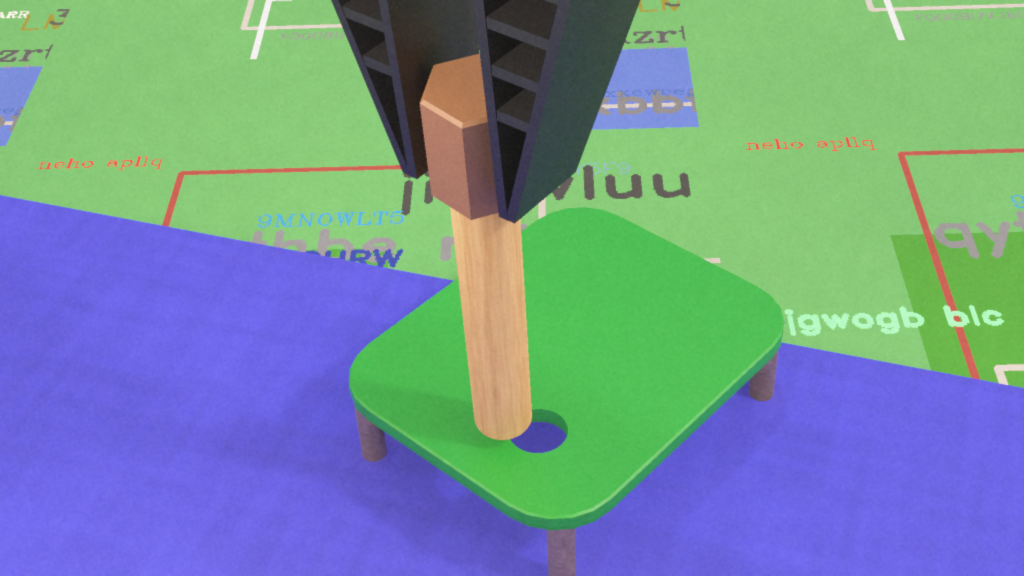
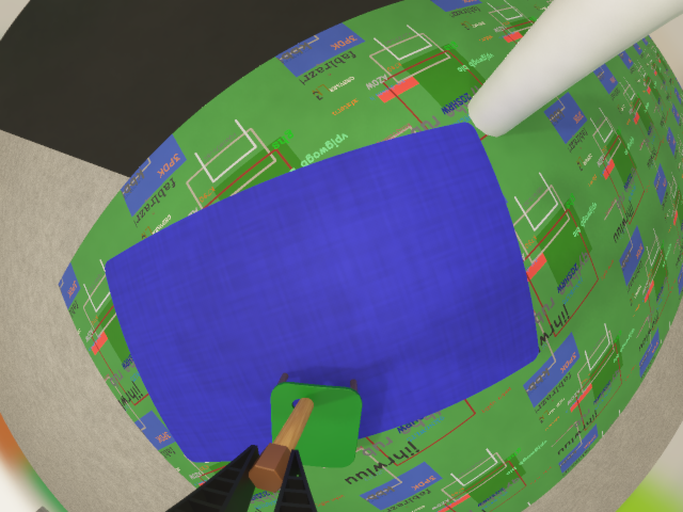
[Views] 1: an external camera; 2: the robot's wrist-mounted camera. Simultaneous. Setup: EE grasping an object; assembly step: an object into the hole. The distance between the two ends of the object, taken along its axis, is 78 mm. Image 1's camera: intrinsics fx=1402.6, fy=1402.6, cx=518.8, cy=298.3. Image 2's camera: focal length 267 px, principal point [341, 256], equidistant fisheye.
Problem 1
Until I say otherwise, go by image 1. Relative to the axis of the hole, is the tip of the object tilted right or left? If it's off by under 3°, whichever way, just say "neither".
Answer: neither
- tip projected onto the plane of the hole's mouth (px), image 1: [504, 432]
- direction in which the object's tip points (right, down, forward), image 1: [0.04, 0.64, 0.77]
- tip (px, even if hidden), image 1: [503, 418]
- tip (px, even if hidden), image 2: [306, 404]
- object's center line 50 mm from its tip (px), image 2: [284, 445]
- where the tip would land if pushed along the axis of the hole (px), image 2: [306, 401]
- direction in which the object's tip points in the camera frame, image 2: [0.08, 0.12, 0.99]
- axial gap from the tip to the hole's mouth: 3.5 mm
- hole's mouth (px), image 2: [299, 405]
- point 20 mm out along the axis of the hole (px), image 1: [534, 350]
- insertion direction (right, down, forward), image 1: [0.04, 0.74, 0.67]
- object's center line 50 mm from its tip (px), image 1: [486, 227]
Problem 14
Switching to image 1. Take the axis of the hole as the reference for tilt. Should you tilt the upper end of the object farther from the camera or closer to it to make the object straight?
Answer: farther
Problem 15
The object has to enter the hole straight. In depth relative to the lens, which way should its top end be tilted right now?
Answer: Away from the lens
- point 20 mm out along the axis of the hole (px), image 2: [295, 422]
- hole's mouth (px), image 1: [538, 430]
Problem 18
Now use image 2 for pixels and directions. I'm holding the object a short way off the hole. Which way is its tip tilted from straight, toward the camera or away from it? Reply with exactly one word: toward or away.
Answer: away
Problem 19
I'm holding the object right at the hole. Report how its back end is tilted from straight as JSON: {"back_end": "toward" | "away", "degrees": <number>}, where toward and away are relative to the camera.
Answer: {"back_end": "toward", "degrees": 5}
